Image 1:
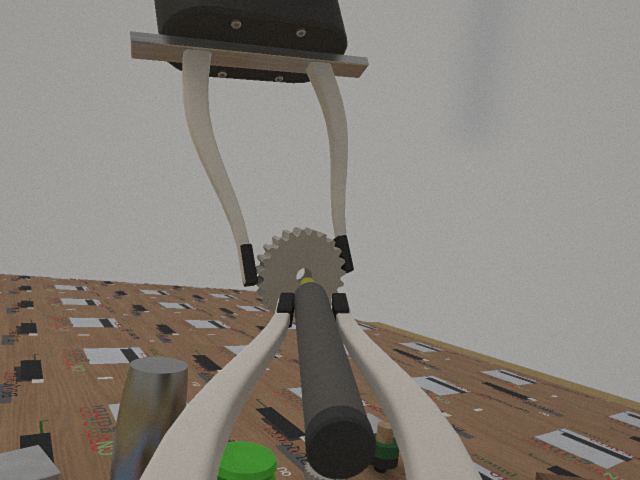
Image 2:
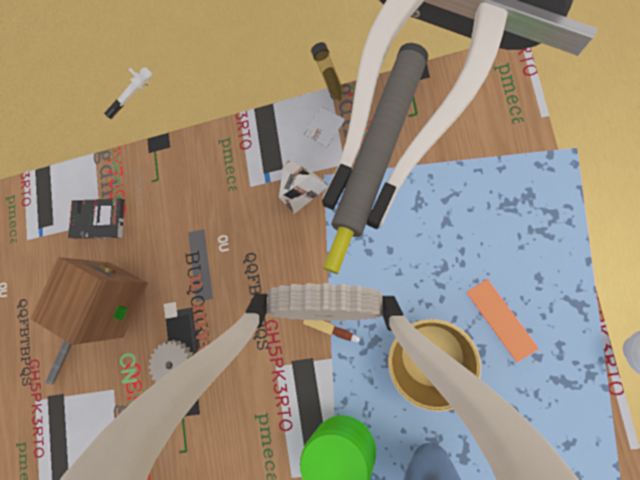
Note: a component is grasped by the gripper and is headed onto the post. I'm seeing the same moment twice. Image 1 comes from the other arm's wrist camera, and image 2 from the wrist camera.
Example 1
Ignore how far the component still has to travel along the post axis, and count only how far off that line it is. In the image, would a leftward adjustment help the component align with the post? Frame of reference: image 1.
No
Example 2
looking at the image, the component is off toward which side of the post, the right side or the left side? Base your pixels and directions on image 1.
the left side
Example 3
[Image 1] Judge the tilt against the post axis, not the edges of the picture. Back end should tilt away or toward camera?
away
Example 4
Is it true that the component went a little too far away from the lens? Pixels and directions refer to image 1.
No
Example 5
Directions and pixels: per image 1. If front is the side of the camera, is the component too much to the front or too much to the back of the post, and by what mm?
Too much to the front, 1 mm.
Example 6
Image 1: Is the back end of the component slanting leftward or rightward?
It slants leftward.
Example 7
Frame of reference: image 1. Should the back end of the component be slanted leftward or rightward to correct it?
It should be slanted rightward.
